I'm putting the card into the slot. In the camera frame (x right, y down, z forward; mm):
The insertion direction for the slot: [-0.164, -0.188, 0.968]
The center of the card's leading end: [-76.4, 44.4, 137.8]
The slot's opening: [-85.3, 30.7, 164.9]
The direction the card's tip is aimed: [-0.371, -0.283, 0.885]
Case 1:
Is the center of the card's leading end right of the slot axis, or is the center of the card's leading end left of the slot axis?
right

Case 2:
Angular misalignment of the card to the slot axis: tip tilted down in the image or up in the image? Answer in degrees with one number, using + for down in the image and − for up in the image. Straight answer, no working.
-6.2

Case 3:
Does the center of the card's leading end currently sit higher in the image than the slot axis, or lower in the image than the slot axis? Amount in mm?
8 mm lower

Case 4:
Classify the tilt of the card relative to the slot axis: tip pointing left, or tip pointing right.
left
